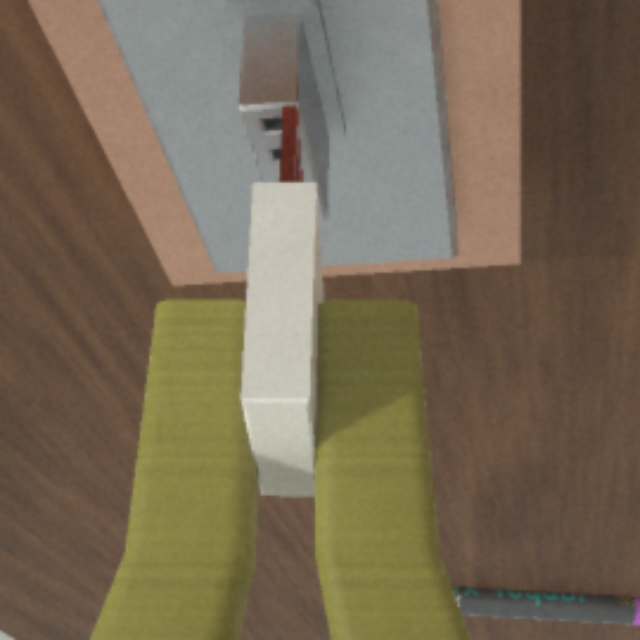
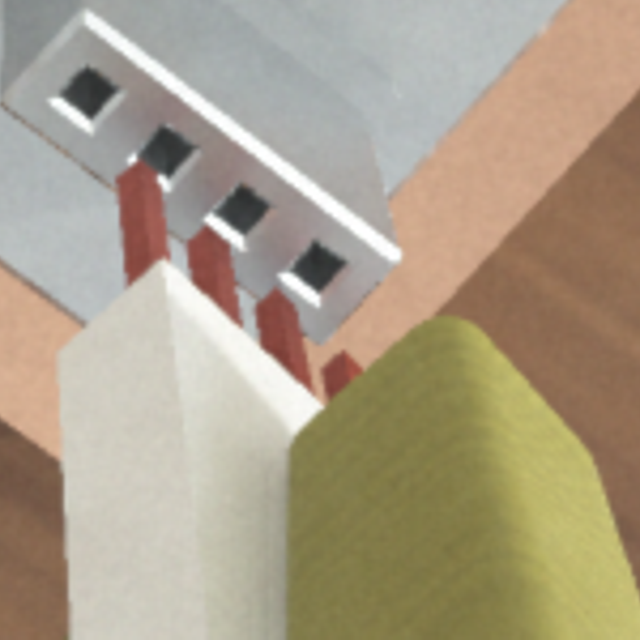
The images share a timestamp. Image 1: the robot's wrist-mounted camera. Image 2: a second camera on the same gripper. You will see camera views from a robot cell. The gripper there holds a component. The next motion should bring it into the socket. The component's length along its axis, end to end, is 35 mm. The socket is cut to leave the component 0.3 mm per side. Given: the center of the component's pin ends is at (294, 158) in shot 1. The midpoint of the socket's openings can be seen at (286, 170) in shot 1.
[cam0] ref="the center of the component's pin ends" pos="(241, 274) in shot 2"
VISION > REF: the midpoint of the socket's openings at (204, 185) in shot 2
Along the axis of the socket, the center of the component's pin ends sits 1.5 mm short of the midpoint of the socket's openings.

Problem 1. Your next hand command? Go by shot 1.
Tilt the component's back end 2° further from the camera, pivoting on its tip. Twist it 7° anticlockwise, as seen from its back end. Shift the component 1 mm to the left and 4 mm further from the camera. Then slide it straight in.
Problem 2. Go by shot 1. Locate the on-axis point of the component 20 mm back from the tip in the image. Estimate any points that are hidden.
(288, 317)
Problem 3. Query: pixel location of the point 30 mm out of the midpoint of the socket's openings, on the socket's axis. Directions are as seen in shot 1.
(277, 413)
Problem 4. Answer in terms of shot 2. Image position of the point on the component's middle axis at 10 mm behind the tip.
(267, 427)
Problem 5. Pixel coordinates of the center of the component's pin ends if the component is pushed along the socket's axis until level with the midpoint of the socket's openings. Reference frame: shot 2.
(238, 254)
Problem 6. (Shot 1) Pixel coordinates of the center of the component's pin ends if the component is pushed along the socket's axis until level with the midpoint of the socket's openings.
(295, 147)
